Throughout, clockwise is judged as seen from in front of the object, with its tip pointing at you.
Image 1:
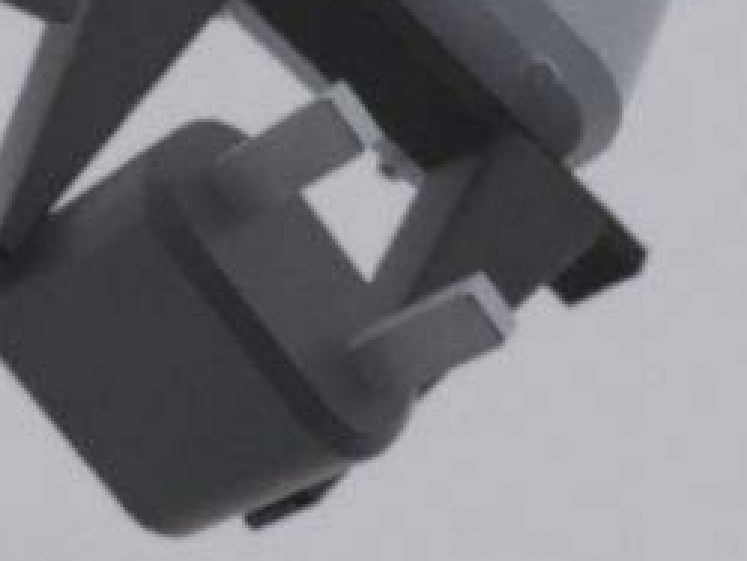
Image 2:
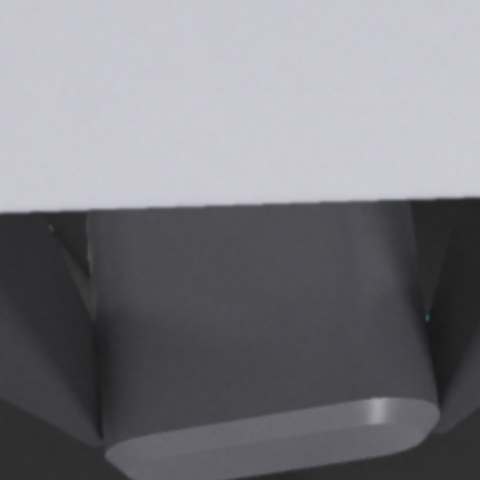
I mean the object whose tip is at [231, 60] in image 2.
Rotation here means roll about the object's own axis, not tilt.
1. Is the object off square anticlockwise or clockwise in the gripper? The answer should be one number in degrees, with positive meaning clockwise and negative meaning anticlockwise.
12
